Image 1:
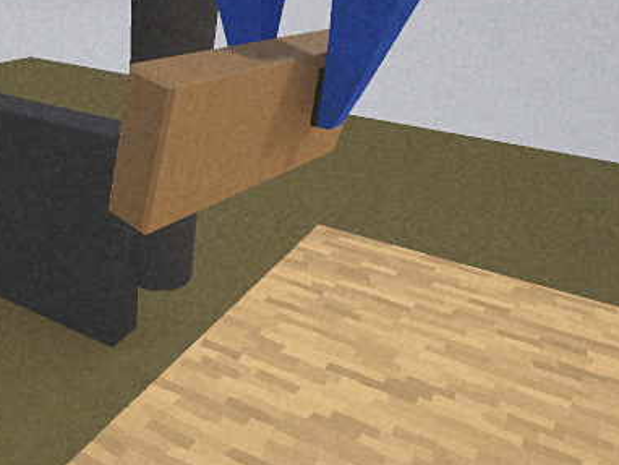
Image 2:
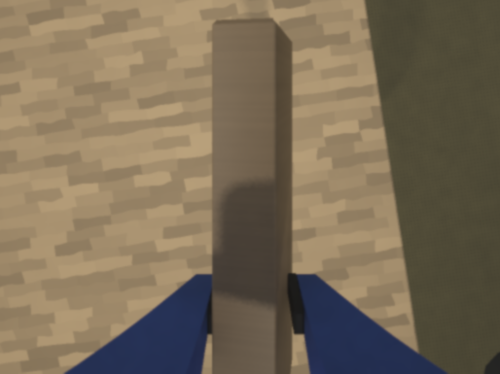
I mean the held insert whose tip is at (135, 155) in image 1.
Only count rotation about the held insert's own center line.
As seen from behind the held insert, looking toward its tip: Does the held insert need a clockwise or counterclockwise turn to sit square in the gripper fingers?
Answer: clockwise

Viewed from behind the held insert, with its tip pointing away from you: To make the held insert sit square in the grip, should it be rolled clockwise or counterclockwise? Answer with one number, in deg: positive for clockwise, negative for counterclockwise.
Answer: 11
